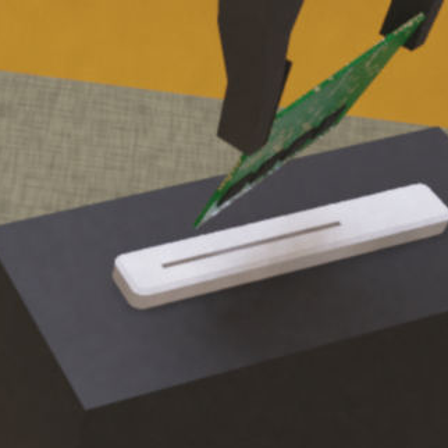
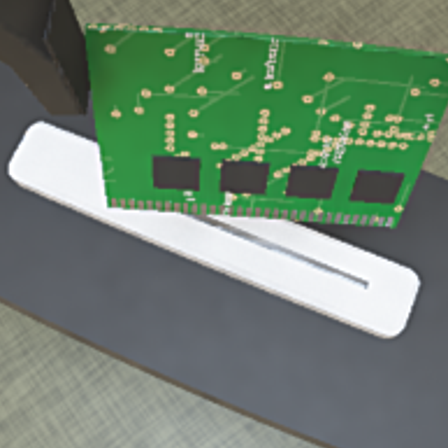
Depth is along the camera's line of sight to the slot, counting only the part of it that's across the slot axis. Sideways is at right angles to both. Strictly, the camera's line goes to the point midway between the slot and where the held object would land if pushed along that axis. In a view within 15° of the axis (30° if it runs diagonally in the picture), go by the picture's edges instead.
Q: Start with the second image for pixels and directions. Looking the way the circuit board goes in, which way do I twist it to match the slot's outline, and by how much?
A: Clockwise, 21°
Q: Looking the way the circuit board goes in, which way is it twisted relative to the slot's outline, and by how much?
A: Counterclockwise, 21°
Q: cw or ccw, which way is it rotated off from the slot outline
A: ccw
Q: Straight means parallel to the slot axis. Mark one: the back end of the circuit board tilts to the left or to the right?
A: right
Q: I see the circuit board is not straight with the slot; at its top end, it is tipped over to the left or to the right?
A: It is tipped to the right.
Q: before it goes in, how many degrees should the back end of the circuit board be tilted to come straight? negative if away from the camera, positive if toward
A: +17°
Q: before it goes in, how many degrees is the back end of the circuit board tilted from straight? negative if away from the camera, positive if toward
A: -17°
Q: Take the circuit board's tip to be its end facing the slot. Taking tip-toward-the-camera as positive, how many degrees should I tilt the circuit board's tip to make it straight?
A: -17 degrees
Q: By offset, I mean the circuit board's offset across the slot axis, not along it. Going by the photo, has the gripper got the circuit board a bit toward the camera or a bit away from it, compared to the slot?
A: A bit toward the camera, 3 mm.
